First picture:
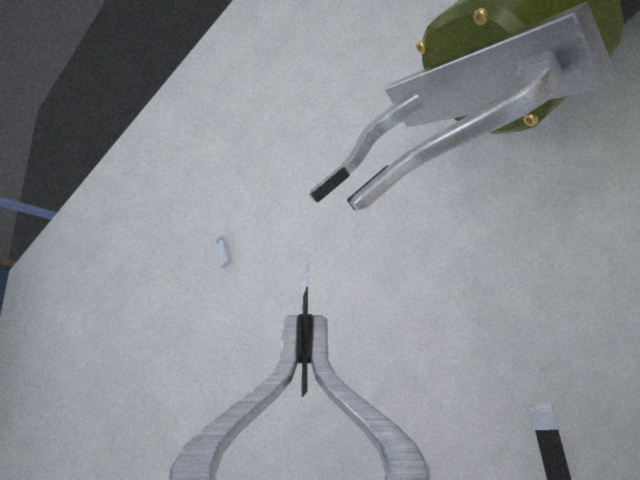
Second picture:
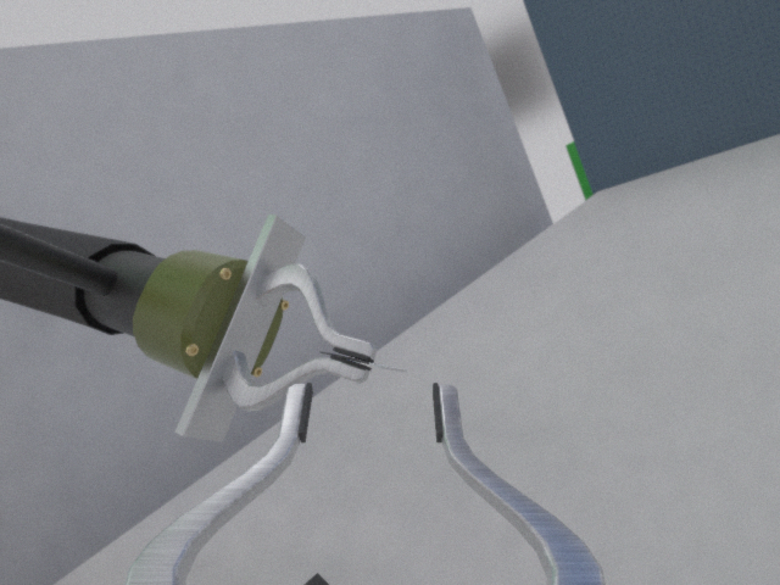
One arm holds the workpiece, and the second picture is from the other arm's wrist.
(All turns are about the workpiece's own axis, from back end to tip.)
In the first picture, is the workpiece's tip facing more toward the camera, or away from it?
away
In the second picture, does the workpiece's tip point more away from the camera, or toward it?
toward
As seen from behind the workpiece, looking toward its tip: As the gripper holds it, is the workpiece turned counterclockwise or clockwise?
clockwise
